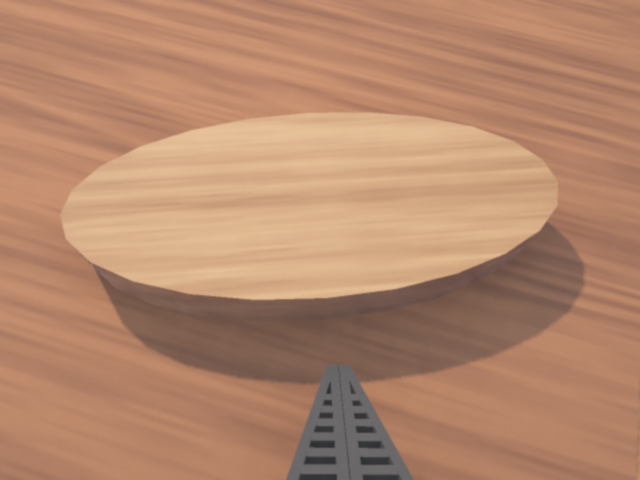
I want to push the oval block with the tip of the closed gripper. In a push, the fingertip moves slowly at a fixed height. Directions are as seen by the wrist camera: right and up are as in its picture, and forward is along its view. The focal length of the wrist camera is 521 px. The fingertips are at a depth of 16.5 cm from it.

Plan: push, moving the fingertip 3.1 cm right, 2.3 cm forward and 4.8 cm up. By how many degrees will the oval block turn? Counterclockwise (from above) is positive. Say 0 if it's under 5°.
21

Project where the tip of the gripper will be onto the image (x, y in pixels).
[421, 236]

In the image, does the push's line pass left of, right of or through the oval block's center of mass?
Right of it

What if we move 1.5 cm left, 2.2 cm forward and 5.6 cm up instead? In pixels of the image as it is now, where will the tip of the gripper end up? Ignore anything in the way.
[294, 214]
